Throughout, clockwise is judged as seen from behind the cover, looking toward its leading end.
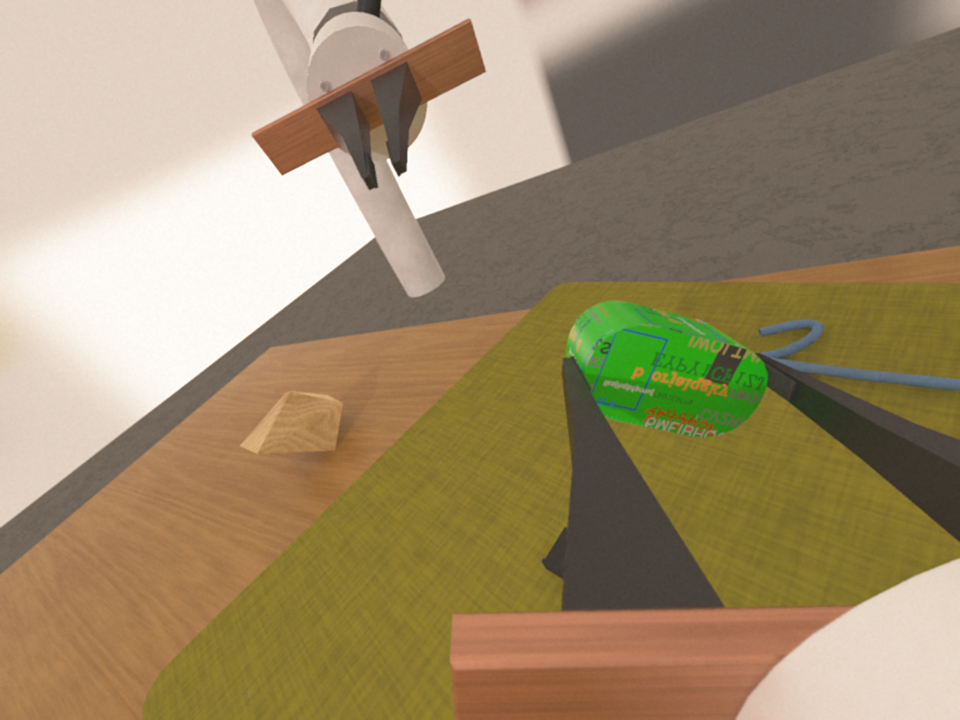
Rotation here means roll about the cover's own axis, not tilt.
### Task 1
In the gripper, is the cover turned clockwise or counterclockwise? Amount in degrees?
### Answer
15° clockwise
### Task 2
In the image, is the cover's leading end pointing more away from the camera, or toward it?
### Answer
away
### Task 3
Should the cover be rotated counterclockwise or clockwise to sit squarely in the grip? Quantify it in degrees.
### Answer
15° counterclockwise
